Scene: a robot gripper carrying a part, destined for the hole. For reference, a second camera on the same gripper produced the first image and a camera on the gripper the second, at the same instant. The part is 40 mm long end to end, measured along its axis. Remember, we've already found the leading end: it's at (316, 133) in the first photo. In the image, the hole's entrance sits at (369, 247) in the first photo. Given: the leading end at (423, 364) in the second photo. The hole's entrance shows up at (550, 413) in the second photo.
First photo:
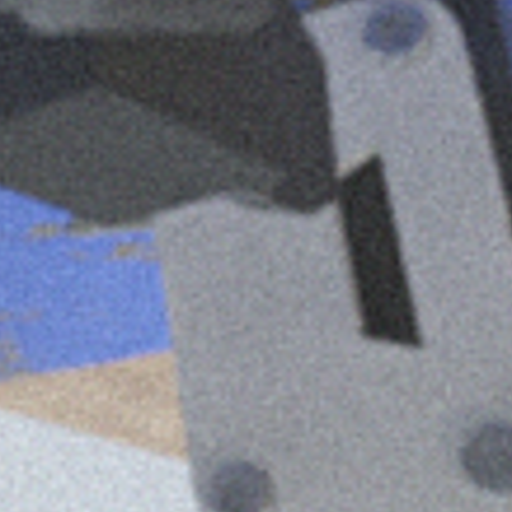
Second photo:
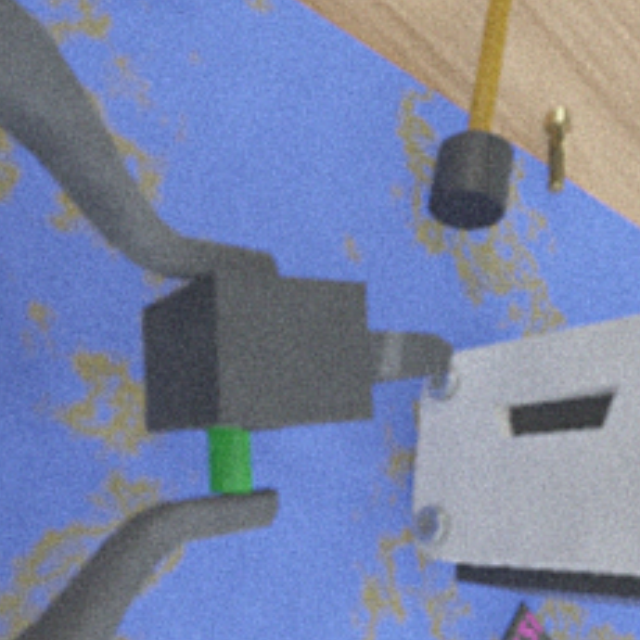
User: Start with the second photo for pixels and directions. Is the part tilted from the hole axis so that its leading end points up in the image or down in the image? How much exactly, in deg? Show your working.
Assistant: Leading end at (423, 364)
30 mm back along its center line: (244, 360)
If it were straight, that would be at (261, 301)
The difference has a component of 61.2 px down in the image
At about 7.77 px/mm, that's 61.2 / 7.77 = 7.9 mm
Its back end leans asin(7.9 / 30) = 15° that way, so its leading end points up in the image
Answer: up, 15°
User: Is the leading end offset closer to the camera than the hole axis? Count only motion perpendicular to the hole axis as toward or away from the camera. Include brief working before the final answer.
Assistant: The second photo: leading end at (423, 364), hole at (550, 413)
The first photo: leading end at (316, 133), hole at (369, 247)
Let g be the gap along the axis, d the offset away from the second photo's camera, and s the offset downward in the second photo
s ≈ -0.2 mm
In the second photo it looks 18.6 mm out along the axis: 0.61 g + 0.79 d = 18.6
In the first photo it looks -6.4 mm across the axis (down is positive): -0.95 d + 0.32 s = -6.4
Solving: g = 21.9 mm, d = 6.7 mm
Answer: no
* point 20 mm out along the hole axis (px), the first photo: (304, 209)
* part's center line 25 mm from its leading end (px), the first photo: (135, 41)
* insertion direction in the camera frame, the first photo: [0.51, 0.30, 0.81]
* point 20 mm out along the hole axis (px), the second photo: (463, 380)
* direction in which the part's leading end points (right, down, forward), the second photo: [0.89, 0.00, 0.45]
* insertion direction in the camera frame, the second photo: [0.83, 0.25, 0.51]
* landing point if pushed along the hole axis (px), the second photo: (517, 399)
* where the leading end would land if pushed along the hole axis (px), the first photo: (385, 184)
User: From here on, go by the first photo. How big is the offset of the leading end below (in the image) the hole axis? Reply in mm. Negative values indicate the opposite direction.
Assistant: -6.4
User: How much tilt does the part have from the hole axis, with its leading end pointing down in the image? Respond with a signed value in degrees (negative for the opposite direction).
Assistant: 5
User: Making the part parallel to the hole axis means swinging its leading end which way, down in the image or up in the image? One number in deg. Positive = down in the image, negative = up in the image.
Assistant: -5
